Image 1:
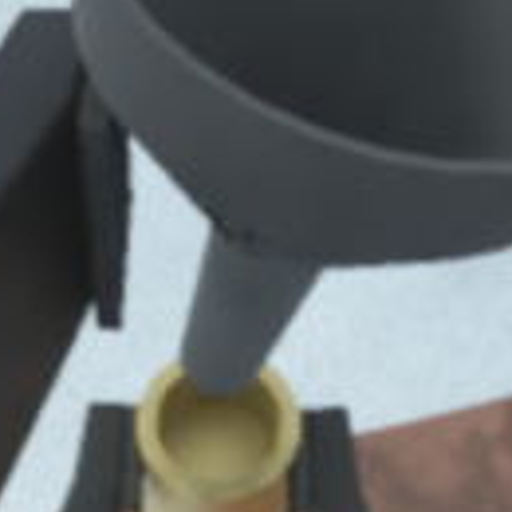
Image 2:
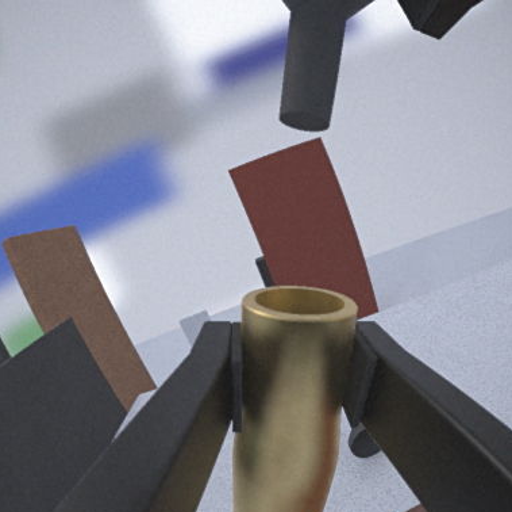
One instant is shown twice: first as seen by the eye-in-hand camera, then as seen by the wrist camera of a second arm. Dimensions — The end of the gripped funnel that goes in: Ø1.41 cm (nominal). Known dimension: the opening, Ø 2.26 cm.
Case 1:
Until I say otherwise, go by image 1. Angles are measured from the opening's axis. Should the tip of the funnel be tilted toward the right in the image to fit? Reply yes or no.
yes
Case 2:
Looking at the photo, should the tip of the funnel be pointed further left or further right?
It should be pointed further right.
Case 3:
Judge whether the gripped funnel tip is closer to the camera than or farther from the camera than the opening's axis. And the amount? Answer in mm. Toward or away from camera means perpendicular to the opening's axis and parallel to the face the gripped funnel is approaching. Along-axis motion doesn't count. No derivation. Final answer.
3.9 mm closer
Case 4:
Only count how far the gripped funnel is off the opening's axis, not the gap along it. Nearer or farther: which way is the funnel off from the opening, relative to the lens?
Nearer
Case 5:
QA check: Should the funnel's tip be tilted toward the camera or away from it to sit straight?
The tip should be tilted 6° away from the camera.
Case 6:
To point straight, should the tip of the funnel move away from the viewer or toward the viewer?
away
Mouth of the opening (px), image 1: x=219, y=420
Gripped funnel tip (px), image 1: x=219, y=357
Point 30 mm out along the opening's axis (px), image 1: x=223, y=362
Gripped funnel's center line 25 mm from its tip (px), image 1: x=260, y=262
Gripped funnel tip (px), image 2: x=304, y=122
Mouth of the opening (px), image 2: x=299, y=299
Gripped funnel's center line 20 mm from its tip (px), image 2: x=313, y=52
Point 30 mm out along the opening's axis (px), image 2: x=304, y=175
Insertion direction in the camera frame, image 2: [0.00, 0.93, 0.36]
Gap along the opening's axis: 42.1 mm
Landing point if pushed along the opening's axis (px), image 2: x=299, y=304
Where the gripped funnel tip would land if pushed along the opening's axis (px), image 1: x=213, y=440
